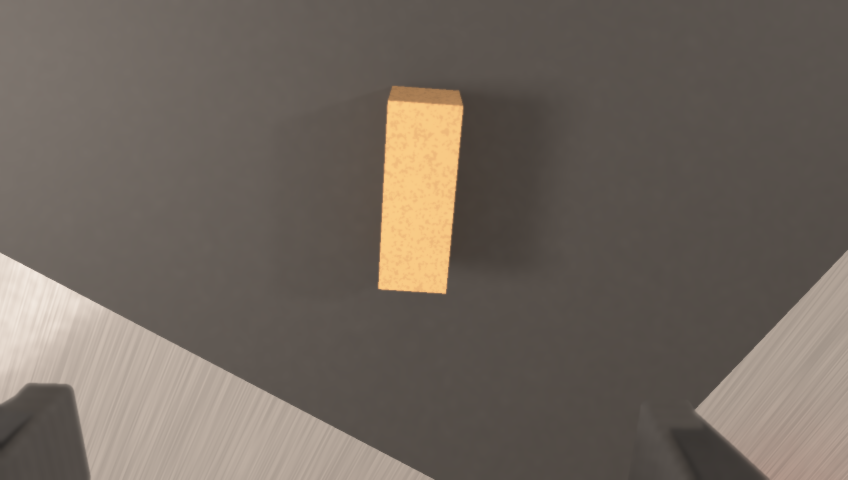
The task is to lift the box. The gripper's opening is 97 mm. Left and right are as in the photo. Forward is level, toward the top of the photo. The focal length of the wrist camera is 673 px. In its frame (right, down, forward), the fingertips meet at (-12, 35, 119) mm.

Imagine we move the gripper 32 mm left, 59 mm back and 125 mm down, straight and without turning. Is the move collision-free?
Yes.

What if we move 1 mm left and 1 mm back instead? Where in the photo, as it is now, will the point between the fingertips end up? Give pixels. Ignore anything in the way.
(354, 446)

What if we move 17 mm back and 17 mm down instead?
(369, 454)
